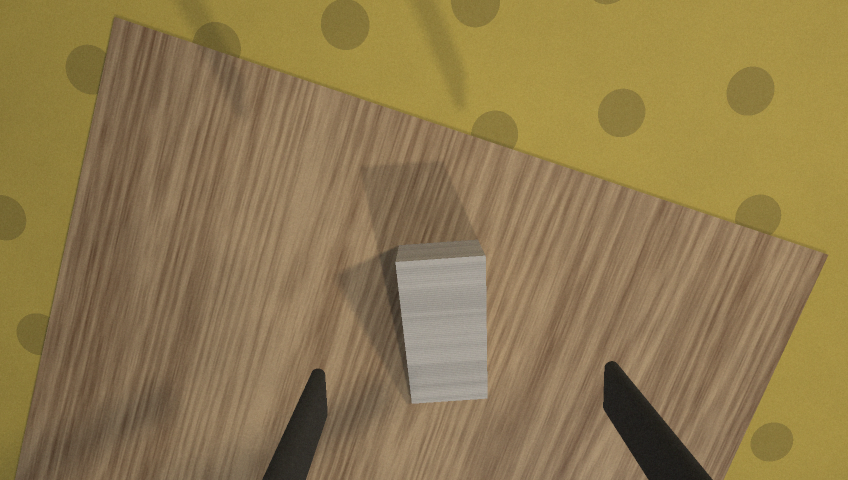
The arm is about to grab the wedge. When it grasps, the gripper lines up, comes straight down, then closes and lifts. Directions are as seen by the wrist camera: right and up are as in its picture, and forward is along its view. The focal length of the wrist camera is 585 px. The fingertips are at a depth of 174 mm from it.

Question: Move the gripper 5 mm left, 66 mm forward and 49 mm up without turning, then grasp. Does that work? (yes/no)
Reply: no

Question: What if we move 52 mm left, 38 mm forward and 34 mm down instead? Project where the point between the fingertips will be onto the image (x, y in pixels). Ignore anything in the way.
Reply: (313, 456)

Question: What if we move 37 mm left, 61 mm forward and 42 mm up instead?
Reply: (361, 247)
